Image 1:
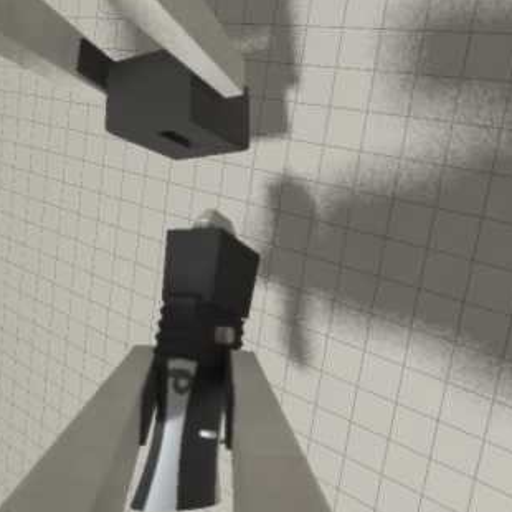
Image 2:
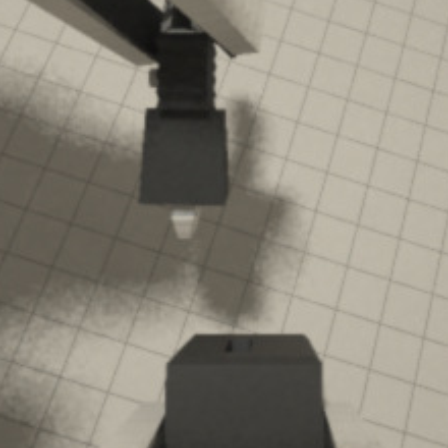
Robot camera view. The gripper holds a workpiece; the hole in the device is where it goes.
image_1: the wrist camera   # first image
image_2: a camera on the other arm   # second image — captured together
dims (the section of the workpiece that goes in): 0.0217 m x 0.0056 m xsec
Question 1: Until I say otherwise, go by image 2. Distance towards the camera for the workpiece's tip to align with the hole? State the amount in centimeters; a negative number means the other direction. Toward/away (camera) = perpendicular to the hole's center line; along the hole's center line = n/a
+0.45
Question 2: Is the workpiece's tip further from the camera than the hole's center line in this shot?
yes
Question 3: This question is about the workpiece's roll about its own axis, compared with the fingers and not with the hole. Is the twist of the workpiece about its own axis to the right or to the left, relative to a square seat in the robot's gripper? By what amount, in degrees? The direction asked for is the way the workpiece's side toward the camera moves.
right, 30°
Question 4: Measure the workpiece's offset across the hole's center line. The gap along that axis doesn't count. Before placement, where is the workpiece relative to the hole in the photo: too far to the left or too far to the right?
It's too far to the left.
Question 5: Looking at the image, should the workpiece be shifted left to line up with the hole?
No
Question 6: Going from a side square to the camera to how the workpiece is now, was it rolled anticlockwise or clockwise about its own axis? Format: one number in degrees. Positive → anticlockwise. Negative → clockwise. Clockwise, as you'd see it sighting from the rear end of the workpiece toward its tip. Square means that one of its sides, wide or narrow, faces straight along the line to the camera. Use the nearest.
-6
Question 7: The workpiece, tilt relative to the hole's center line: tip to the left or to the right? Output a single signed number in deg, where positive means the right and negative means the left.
0
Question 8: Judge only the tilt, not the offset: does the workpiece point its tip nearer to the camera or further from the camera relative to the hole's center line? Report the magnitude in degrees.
further, 14°
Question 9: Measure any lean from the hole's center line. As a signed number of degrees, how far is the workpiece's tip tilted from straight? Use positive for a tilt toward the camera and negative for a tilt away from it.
-14°
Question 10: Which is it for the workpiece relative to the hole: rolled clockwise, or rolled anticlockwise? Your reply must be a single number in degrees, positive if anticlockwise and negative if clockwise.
+1
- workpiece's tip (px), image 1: (219, 215)
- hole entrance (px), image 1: (180, 140)
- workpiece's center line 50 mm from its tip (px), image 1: (196, 378)
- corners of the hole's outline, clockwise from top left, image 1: (154, 132), (170, 130), (204, 146), (189, 148)
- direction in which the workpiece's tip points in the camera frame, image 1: [0.13, -0.91, 0.39]
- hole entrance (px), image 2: (239, 345)
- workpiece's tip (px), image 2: (187, 233)
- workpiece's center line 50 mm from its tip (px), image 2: (189, 24)
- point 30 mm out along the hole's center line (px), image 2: (239, 217)
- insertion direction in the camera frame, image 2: [0.00, 0.99, -0.12]
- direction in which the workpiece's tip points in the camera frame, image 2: [-0.02, 0.99, 0.12]
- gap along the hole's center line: 2.64 cm
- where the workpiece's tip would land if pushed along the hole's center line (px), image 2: (186, 343)
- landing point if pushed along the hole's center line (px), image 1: (218, 137)
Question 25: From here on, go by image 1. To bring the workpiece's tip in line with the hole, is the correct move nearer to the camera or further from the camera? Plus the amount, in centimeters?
further, 0.34 cm
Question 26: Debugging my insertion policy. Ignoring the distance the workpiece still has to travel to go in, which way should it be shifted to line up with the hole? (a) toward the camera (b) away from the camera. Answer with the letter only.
b
